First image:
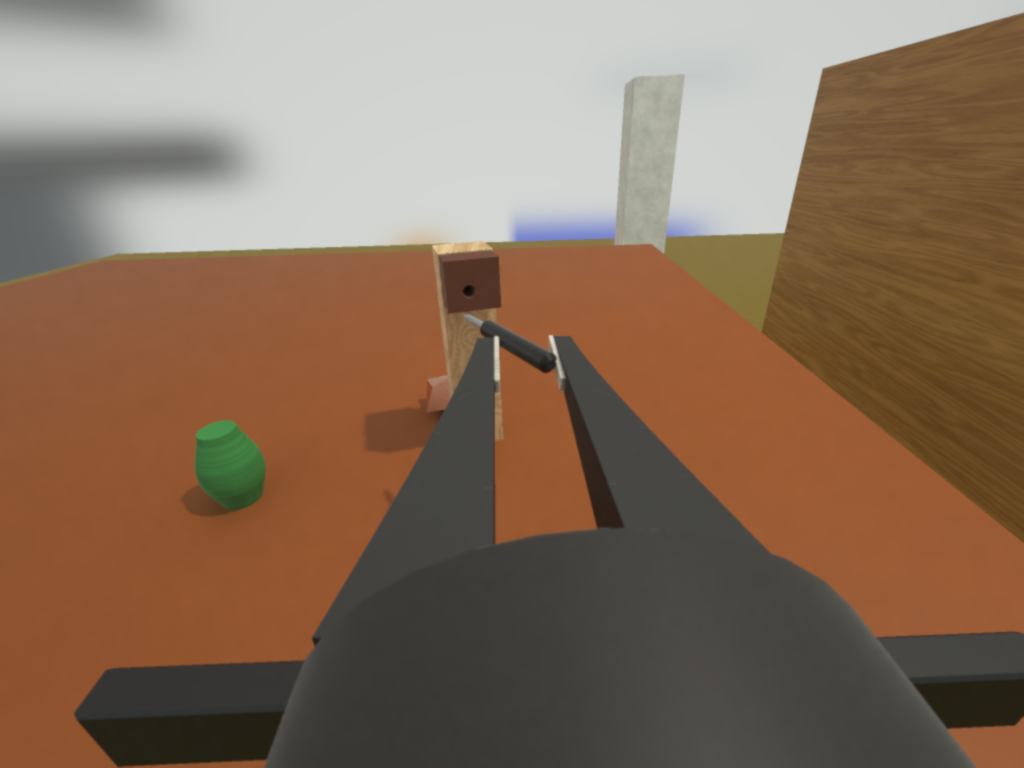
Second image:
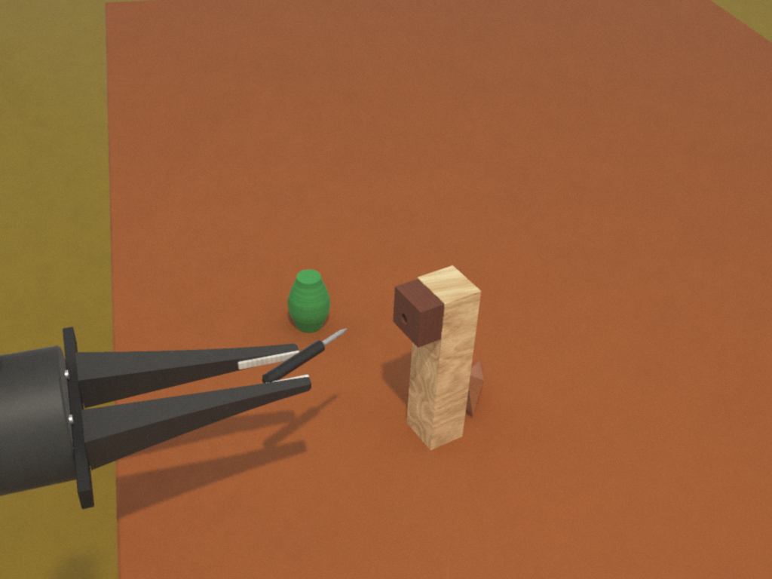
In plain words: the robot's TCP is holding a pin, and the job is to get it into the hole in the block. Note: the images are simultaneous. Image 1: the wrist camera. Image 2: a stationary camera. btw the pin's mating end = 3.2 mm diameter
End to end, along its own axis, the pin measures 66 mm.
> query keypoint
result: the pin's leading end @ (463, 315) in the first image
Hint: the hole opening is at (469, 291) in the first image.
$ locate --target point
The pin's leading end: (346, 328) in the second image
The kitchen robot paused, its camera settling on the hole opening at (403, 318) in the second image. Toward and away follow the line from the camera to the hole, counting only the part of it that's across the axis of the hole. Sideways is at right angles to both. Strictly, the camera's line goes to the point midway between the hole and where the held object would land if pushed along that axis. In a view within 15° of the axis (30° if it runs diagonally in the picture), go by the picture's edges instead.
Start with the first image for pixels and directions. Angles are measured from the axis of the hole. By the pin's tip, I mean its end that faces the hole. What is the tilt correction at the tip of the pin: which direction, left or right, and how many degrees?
Right, 15°

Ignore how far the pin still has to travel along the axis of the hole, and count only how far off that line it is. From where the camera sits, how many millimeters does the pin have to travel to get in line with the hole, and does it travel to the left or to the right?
8.0 mm, to the right
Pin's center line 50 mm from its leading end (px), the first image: (525, 350)
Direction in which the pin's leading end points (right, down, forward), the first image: [-0.53, -0.36, 0.77]
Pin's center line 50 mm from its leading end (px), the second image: (285, 368)
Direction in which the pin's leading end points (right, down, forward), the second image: [0.67, -0.42, 0.62]
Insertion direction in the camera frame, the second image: [0.85, -0.29, 0.44]
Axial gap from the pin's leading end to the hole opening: 34.7 mm
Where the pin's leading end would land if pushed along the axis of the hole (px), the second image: (396, 311)
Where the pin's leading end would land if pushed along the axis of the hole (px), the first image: (452, 294)

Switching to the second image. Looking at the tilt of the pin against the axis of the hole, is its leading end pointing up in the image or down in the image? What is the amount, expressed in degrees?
Up, 11 deg

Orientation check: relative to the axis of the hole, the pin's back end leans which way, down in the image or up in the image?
Down

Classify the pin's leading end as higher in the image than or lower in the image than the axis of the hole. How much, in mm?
Higher, 5.7 mm
